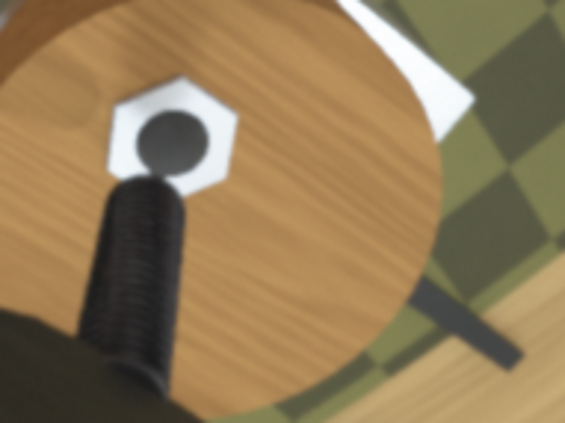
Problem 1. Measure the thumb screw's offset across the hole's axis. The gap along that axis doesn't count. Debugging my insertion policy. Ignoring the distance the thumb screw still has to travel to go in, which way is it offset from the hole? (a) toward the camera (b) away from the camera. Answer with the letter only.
a
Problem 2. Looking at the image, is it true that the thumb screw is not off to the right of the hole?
Yes
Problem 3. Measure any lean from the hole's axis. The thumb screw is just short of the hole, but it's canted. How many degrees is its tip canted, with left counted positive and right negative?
-10°
